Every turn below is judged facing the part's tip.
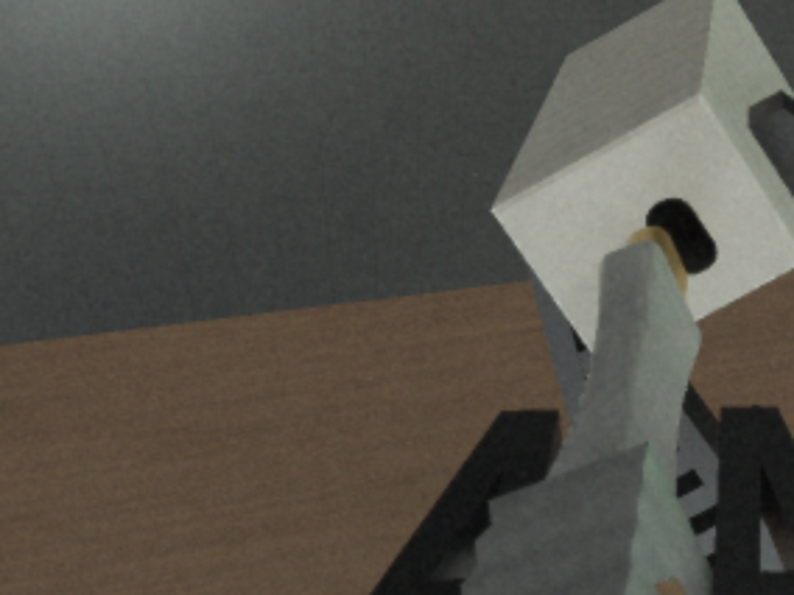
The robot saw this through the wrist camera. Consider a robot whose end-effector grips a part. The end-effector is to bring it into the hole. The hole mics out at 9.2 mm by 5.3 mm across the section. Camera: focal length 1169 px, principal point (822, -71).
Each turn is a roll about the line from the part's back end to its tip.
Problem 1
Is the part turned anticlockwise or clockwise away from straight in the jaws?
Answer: Clockwise
